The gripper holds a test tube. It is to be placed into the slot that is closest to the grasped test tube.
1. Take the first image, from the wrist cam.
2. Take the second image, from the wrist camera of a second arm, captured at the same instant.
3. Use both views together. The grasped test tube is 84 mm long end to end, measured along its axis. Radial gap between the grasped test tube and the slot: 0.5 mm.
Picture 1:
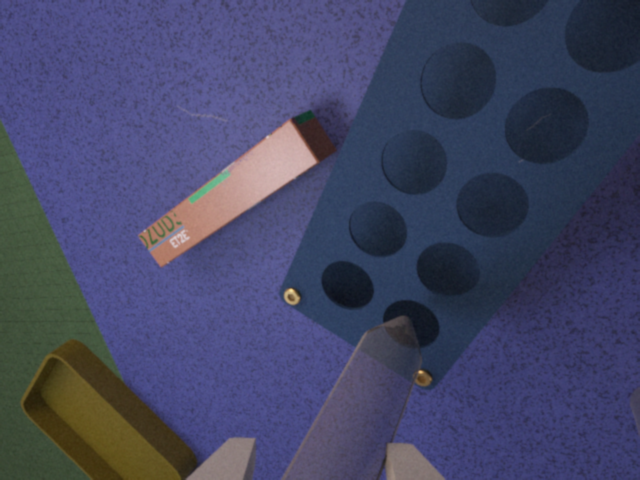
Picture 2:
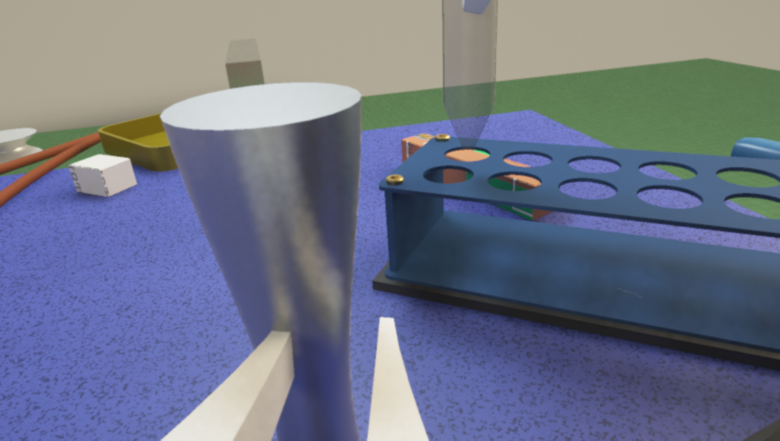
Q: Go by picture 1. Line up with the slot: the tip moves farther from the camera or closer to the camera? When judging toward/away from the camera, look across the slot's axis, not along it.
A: Farther
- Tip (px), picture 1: (404, 322)
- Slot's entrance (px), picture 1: (410, 324)
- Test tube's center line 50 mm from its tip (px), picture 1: (348, 444)
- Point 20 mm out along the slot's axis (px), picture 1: (394, 361)
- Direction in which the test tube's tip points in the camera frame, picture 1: [0.40, -0.40, 0.82]
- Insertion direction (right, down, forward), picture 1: [0.40, -0.40, 0.82]
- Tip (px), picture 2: (468, 148)
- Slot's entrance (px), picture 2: (448, 174)
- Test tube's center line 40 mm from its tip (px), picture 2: (469, 31)
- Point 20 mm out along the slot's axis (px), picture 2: (447, 121)
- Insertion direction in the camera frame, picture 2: [0.06, 0.90, 0.44]
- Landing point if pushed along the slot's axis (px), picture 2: (468, 173)
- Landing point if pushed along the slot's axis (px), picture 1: (412, 305)
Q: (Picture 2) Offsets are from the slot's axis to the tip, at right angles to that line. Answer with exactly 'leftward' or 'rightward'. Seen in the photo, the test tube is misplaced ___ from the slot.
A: rightward
